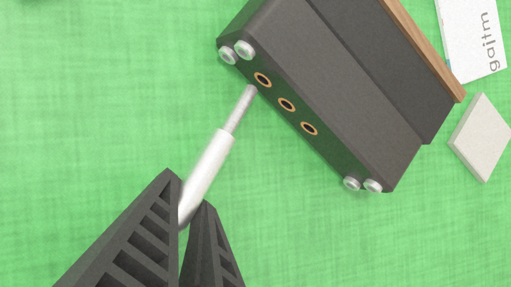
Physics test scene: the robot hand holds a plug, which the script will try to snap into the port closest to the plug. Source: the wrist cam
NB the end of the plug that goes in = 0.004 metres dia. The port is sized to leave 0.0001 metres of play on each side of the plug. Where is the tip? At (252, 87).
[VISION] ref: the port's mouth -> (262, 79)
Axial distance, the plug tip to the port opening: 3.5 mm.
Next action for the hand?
Tilt the plug's rear end 7° left and 4° to the far side, pivoting on its tip. Shift the plug 1 mm right and 1 mm to the near side. Then guide it straight in.
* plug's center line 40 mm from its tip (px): (185, 201)
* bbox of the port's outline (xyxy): [257, 74, 268, 84]
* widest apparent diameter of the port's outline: 14 px
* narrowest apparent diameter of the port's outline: 6 px
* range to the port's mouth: 15.3 cm
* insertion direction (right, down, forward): [0.57, -0.77, 0.29]
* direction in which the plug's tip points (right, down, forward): [0.46, -0.82, 0.35]
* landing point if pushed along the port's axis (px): (259, 78)
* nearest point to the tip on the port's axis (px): (256, 88)
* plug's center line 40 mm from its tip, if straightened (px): (169, 192)
